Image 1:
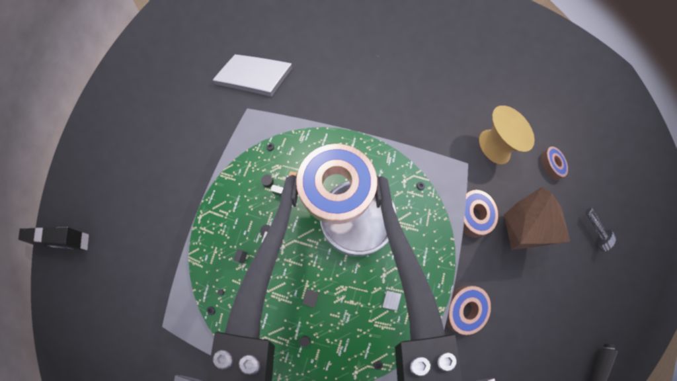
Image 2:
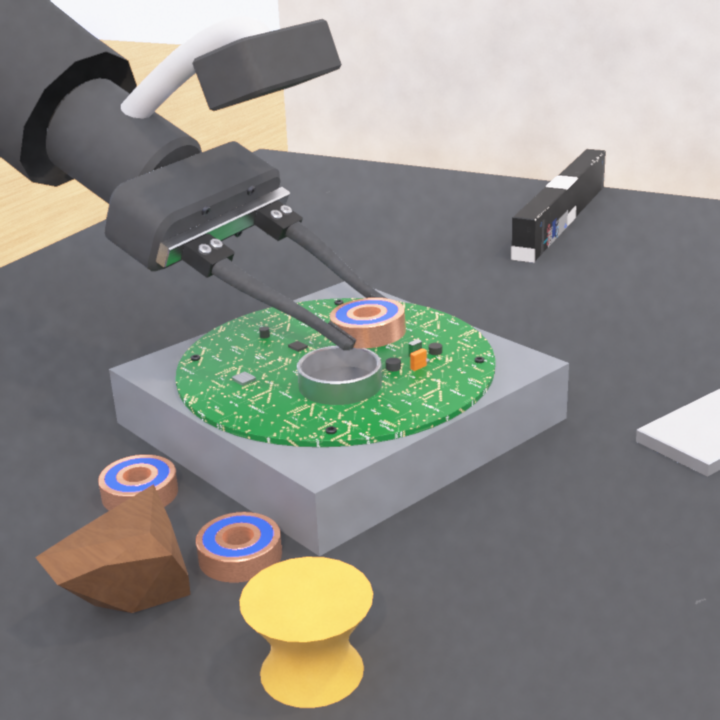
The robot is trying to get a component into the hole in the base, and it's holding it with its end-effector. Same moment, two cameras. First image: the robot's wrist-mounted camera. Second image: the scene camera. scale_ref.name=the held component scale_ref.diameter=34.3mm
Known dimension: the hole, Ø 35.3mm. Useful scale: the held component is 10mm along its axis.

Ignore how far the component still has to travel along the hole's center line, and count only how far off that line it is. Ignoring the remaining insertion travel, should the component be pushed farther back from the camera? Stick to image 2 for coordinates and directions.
No.

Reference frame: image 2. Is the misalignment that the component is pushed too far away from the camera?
Yes

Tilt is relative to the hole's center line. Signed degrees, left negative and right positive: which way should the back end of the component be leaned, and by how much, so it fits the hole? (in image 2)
+3°

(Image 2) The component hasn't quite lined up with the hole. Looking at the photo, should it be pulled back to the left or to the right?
It should be pulled back to the left.
